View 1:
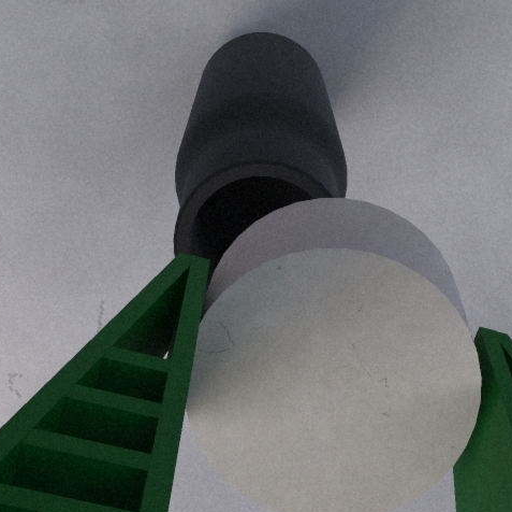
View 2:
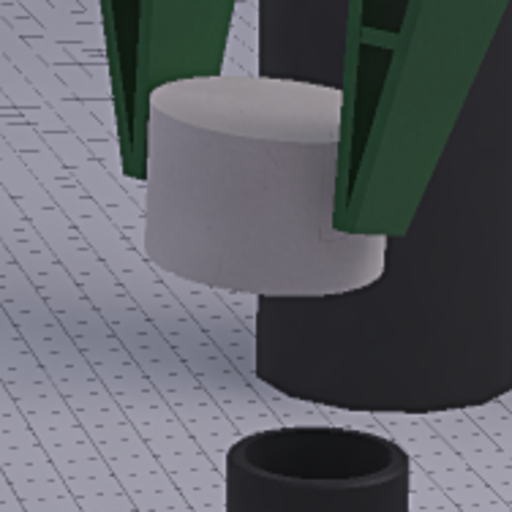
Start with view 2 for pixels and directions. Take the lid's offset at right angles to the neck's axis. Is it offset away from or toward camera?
Away
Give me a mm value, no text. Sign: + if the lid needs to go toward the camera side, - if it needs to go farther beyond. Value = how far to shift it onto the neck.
4.4
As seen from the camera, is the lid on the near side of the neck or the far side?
far
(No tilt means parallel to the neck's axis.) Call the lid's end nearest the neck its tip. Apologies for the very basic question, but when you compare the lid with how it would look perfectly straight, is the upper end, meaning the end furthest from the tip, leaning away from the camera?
No
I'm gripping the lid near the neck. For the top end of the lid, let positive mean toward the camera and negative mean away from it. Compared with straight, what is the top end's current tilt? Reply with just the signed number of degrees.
2
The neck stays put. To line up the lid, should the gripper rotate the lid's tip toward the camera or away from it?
Rotate the tip 2° toward the camera.
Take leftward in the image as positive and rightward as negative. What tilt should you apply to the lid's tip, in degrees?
-3°
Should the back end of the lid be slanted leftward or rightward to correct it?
It should be slanted leftward.
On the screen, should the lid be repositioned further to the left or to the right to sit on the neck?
It should be repositioned further to the right.
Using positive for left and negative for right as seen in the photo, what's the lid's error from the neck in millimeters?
+6.4 mm
